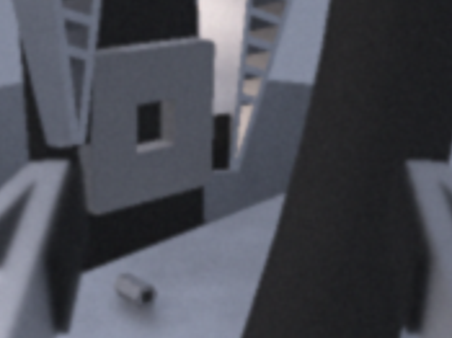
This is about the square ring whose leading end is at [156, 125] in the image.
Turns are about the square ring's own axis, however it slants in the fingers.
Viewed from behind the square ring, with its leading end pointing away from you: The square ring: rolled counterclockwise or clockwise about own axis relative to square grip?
clockwise
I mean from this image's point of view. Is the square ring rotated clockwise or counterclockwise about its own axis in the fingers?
counterclockwise
